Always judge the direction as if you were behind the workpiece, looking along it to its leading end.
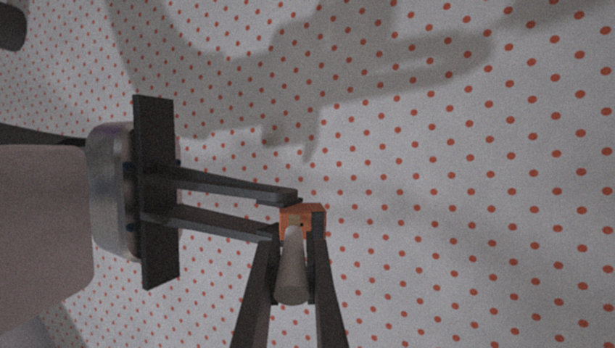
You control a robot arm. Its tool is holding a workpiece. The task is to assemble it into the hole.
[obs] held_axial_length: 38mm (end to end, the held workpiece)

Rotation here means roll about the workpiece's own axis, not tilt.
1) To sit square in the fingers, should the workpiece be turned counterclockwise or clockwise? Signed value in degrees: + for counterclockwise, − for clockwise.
6
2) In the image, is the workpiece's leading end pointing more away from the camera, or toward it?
away
